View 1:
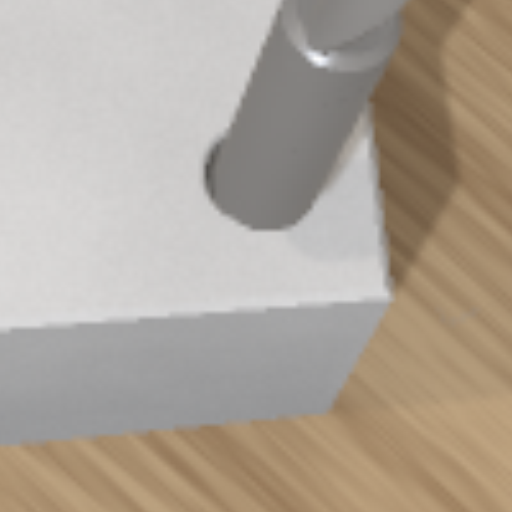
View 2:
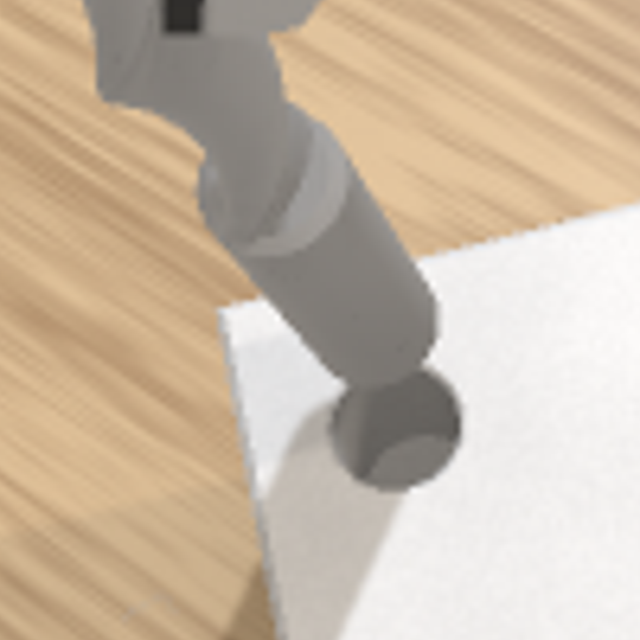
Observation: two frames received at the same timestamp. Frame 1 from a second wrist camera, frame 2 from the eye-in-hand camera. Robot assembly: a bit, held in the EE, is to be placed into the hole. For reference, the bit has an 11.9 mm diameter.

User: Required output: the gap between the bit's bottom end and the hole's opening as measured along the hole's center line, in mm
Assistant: 9.9 mm
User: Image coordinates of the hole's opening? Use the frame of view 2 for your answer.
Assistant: [394, 424]
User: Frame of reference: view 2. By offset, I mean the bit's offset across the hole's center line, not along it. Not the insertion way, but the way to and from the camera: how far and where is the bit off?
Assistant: 5.5 mm too far from the camera
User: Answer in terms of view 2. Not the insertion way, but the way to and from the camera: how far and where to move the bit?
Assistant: 5.5 mm closer to the camera
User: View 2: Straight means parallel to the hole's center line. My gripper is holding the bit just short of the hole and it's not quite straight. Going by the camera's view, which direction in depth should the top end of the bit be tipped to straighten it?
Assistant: Away from the camera
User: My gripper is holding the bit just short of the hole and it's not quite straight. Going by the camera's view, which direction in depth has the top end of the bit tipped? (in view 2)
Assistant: Toward the camera
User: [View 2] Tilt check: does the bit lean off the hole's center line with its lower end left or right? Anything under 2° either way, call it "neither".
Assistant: Right
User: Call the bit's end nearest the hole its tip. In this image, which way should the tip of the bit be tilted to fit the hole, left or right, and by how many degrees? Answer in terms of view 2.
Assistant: Left, 5 degrees
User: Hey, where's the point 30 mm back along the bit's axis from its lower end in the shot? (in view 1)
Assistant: [325, 53]
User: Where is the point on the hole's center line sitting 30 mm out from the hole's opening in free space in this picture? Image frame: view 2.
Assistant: [341, 304]
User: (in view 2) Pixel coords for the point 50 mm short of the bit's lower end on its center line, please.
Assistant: [226, 120]
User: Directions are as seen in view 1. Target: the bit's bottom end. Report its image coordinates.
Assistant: [263, 186]
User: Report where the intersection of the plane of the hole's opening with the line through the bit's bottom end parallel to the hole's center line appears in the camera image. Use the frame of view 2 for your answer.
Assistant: [392, 364]
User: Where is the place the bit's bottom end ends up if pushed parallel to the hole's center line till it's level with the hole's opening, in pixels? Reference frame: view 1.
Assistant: [252, 218]
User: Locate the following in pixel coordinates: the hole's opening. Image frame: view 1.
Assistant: [257, 171]
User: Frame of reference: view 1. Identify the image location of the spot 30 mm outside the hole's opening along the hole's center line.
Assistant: [294, 59]
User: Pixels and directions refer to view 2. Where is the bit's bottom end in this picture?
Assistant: [376, 326]
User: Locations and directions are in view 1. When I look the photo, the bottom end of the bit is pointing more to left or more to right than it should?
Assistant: left
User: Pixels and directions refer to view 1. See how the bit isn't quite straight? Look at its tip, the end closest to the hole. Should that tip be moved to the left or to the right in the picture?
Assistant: Right
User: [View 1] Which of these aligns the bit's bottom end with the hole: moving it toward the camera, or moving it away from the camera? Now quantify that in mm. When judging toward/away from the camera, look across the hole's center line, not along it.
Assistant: Away, 5.8 mm
